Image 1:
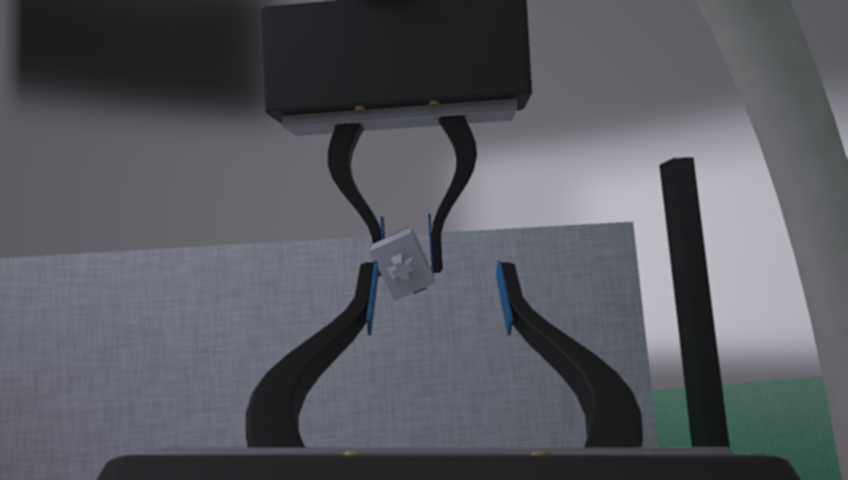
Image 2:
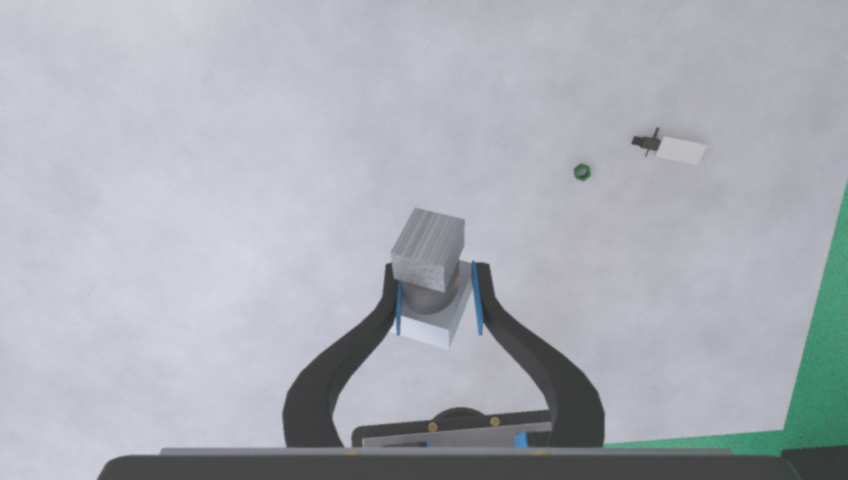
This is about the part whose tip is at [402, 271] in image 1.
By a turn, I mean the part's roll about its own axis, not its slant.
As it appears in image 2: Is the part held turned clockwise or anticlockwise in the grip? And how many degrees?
21° clockwise
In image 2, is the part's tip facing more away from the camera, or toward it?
away
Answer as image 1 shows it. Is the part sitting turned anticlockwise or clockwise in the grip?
anticlockwise
